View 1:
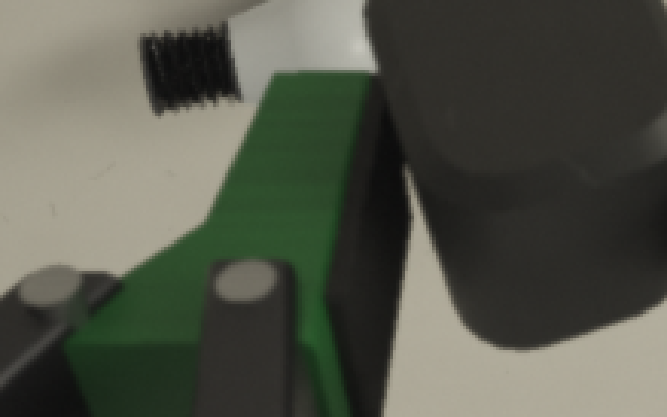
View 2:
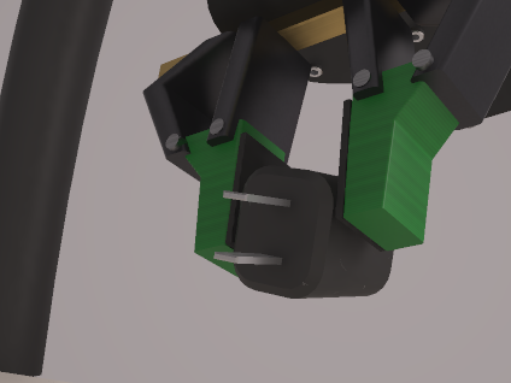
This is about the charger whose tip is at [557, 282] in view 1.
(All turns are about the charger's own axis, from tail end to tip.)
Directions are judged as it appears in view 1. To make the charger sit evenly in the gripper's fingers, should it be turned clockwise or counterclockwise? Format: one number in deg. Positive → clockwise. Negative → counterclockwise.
19

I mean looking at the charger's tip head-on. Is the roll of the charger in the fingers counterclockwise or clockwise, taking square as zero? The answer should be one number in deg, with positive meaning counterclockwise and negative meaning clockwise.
-19
